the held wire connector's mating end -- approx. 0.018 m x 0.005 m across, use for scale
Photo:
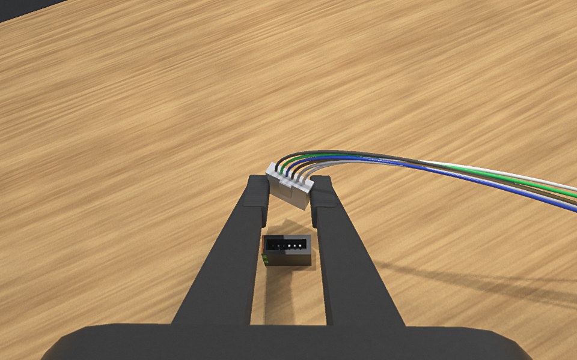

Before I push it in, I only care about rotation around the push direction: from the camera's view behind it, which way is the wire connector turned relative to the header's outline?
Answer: Clockwise
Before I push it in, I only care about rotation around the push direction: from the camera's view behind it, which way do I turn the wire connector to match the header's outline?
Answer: Counterclockwise
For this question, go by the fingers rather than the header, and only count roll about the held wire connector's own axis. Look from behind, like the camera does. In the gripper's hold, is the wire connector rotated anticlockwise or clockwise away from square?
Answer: It's rotated clockwise by 27 degrees.
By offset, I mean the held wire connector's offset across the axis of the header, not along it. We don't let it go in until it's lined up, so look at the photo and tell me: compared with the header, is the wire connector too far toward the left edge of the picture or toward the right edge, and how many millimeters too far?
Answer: Toward the right edge, 4.3 mm
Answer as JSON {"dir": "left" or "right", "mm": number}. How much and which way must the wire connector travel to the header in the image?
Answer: {"dir": "left", "mm": 4.3}
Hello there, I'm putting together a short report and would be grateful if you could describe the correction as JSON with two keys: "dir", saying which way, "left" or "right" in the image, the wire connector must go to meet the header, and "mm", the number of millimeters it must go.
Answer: {"dir": "left", "mm": 4.3}
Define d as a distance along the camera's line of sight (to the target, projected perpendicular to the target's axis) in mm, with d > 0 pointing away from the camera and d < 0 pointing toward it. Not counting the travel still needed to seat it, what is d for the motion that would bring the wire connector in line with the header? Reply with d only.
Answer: -17.8
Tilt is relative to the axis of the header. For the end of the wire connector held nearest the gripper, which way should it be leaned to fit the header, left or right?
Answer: left
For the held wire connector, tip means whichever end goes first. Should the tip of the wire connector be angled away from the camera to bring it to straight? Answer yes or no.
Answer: no
